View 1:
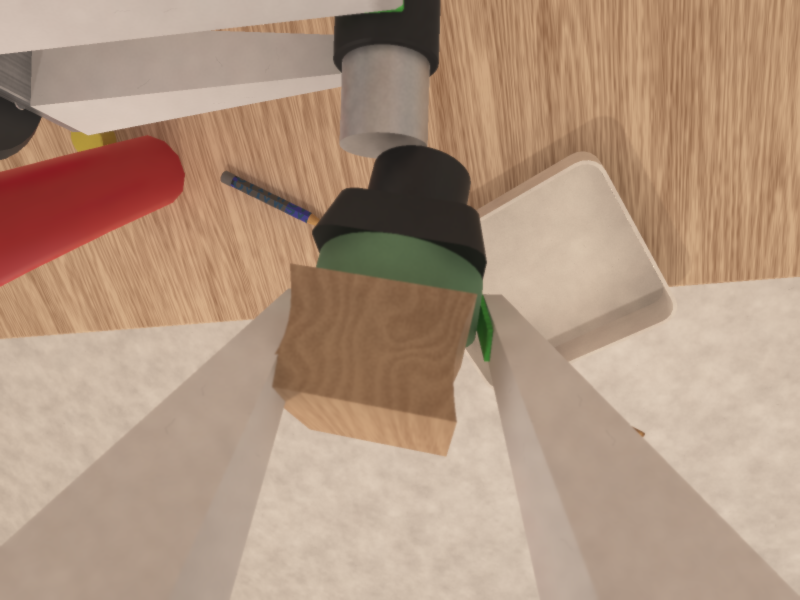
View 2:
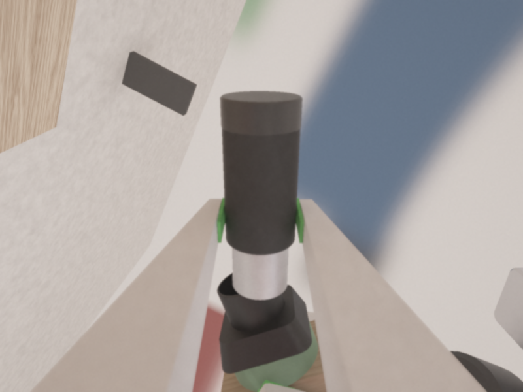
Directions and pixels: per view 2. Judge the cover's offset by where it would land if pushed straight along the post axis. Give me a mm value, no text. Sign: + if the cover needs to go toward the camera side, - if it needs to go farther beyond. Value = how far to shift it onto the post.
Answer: 10.4

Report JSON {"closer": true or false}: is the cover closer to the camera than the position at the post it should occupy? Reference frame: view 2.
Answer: {"closer": false}

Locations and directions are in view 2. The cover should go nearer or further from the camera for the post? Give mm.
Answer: Nearer, 10.4 mm.

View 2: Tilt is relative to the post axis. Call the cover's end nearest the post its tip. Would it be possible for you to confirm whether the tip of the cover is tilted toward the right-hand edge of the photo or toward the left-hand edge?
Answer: It is tilted toward the left-hand edge.

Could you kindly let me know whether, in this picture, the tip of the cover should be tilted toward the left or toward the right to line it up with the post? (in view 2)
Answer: The tip should be tilted toward the right.

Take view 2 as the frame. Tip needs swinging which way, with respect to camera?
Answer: Toward the camera.

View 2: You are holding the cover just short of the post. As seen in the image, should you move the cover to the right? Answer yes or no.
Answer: Yes
